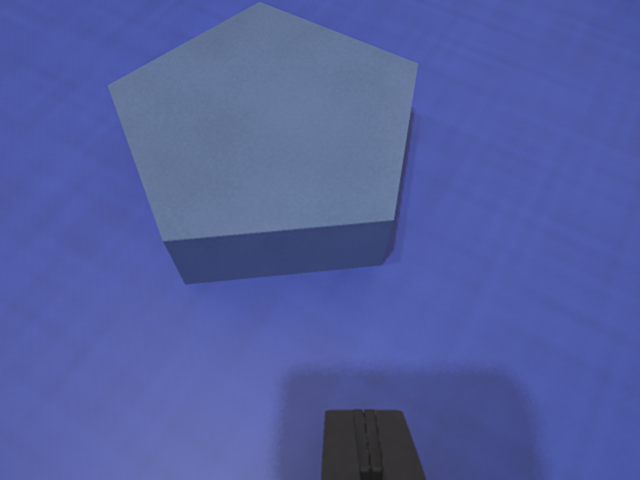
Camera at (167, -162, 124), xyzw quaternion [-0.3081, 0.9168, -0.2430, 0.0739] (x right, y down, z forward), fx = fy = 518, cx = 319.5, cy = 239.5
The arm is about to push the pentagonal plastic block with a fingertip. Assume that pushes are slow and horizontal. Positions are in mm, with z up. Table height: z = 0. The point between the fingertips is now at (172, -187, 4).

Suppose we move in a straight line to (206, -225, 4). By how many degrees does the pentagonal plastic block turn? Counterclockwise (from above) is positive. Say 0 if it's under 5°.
6
